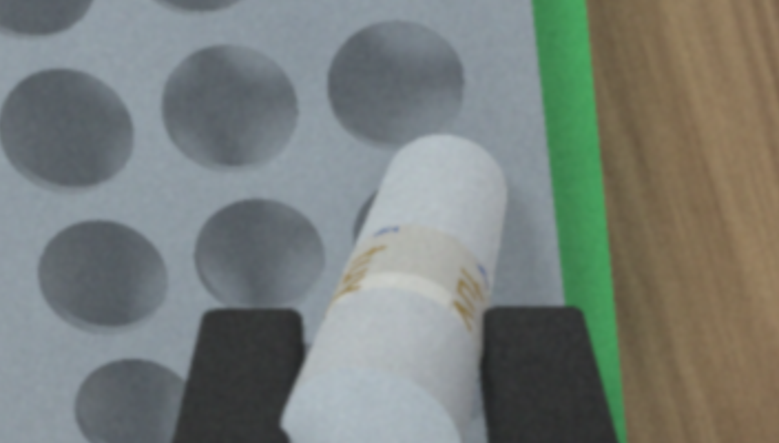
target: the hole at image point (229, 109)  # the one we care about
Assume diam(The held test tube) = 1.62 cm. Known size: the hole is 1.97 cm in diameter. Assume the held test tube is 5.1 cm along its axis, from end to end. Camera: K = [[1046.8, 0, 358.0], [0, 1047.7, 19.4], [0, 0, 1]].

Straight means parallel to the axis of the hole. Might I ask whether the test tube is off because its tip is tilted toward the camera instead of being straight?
Yes
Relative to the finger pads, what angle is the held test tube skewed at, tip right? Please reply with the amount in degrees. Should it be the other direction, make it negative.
10.9
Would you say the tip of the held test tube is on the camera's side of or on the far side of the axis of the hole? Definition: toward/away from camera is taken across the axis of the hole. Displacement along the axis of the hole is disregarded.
far side
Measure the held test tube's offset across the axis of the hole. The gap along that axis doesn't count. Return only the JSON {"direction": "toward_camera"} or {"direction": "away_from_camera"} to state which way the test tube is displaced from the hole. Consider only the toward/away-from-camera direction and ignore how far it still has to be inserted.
{"direction": "away_from_camera"}
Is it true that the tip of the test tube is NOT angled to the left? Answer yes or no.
yes
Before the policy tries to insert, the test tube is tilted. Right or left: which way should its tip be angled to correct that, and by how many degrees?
Left, 11.2 degrees
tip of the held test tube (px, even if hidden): (446, 187)
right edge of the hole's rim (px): (298, 115)
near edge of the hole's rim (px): (233, 44)
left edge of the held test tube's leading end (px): (392, 178)
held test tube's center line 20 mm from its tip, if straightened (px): (458, 265)
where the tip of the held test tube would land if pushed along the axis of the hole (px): (440, 150)
